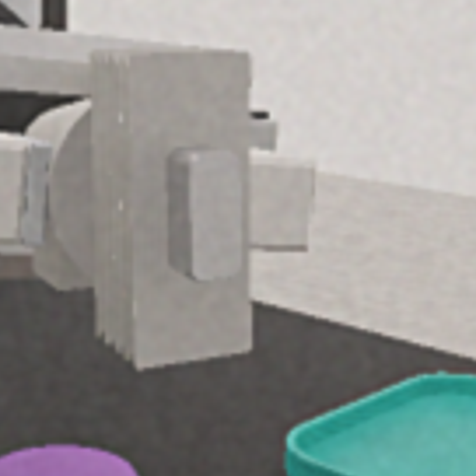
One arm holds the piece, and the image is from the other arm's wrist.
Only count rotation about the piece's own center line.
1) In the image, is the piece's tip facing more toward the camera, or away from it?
toward
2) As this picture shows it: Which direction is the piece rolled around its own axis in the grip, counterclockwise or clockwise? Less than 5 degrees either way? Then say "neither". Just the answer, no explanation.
counterclockwise
